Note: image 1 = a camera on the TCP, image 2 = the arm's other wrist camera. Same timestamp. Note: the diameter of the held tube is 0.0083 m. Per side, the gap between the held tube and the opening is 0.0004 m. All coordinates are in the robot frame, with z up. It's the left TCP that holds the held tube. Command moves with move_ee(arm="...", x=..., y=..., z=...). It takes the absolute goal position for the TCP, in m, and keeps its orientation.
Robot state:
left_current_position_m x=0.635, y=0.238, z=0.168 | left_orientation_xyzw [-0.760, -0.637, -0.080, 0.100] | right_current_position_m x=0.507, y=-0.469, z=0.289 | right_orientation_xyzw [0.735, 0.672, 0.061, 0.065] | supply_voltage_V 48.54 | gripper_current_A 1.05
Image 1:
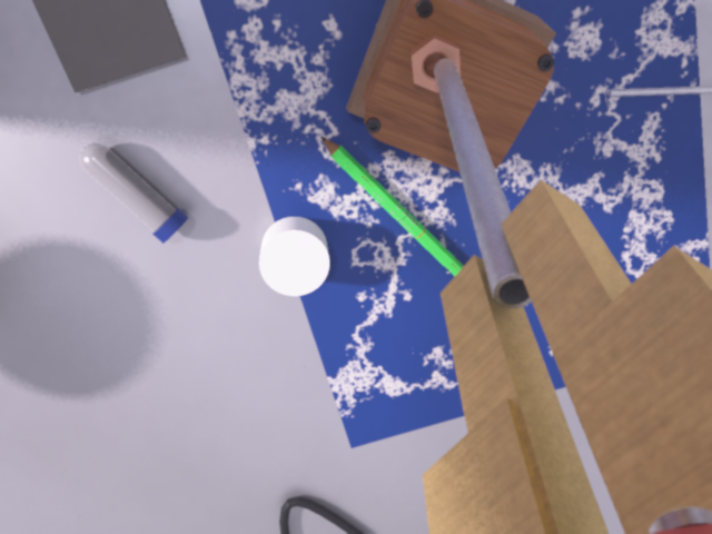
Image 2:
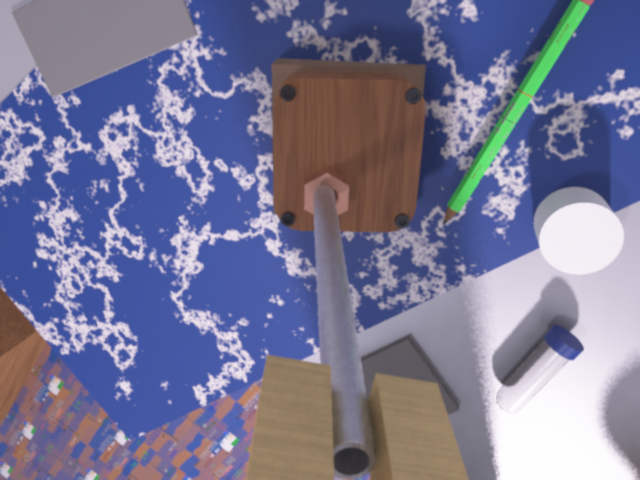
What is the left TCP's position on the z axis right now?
0.168
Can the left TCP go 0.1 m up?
move_ee(arm="left", x=0.635, y=0.238, z=0.268)
